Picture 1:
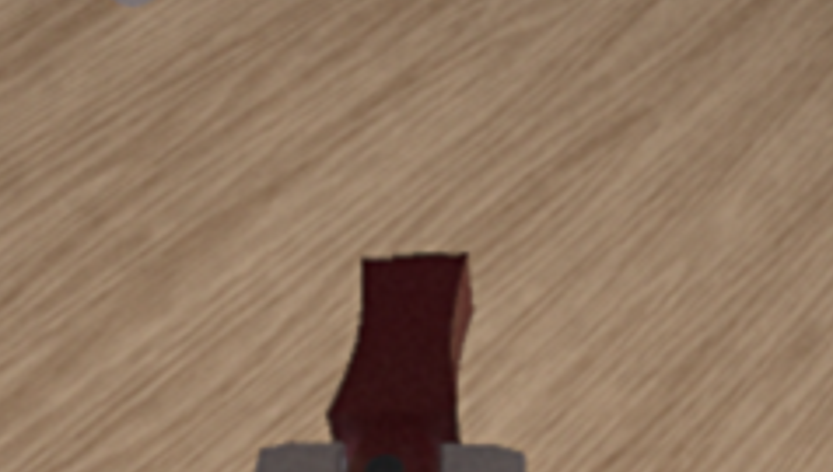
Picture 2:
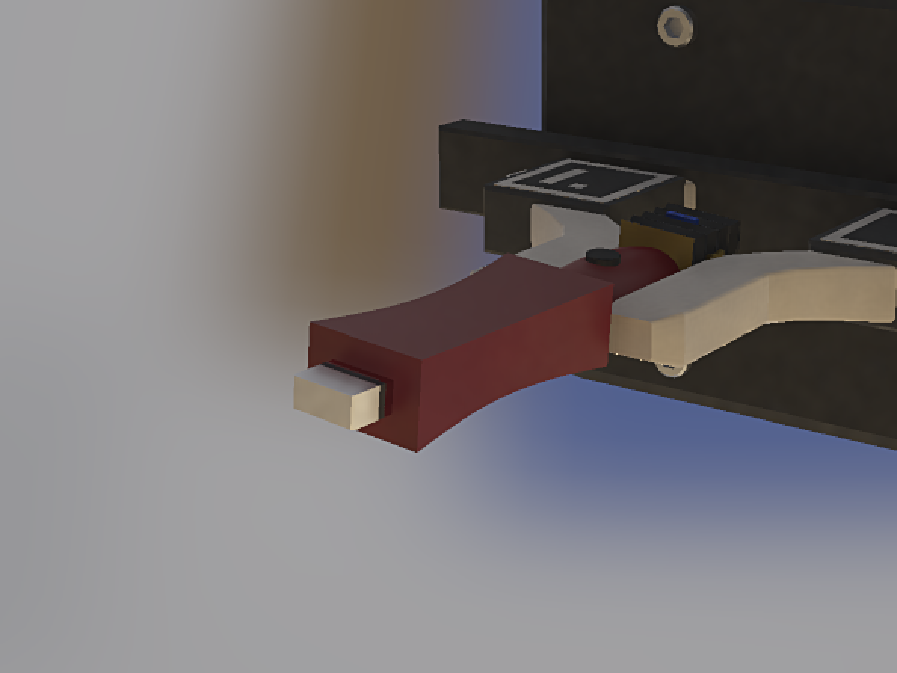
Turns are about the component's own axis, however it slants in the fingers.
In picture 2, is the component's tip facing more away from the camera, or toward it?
Toward
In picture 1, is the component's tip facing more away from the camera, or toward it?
Away
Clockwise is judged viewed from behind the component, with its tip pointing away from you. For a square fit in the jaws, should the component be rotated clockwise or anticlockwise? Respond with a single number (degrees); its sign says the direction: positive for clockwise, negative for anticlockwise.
4.3
